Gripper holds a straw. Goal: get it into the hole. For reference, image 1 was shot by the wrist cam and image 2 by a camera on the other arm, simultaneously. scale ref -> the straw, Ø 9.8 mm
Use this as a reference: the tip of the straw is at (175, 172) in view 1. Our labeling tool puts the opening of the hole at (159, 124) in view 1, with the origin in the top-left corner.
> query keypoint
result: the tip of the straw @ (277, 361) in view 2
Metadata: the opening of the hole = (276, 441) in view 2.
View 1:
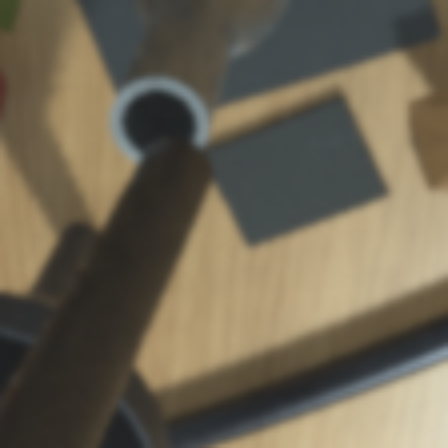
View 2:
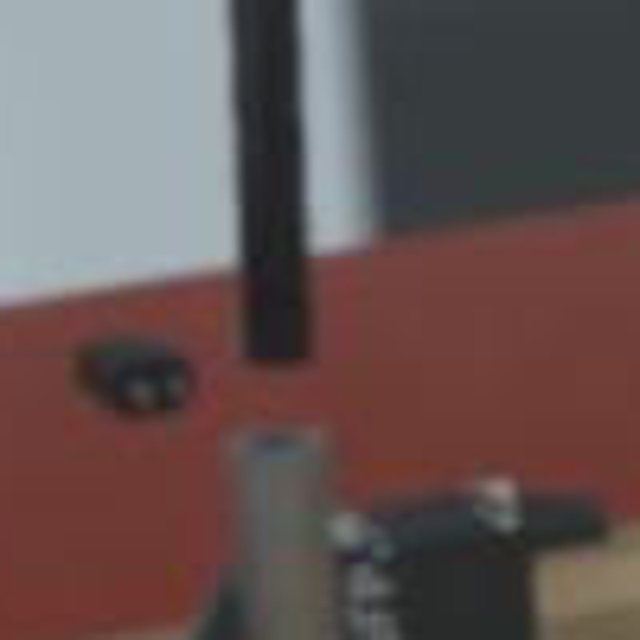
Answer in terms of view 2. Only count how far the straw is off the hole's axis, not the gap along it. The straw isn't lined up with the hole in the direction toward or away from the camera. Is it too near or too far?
Too near
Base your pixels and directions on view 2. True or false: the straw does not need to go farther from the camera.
False
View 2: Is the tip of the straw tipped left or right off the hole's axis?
left
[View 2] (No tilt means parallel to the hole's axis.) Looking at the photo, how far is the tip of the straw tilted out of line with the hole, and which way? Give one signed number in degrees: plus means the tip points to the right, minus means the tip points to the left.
-3°
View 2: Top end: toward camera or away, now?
away
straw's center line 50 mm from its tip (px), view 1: (74, 373)
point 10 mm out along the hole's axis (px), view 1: (146, 158)
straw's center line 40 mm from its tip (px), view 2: (266, 66)
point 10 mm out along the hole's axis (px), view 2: (269, 371)
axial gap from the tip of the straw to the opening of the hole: 12.2 mm
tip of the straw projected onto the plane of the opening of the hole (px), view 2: (286, 448)
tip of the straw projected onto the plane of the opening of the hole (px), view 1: (189, 129)
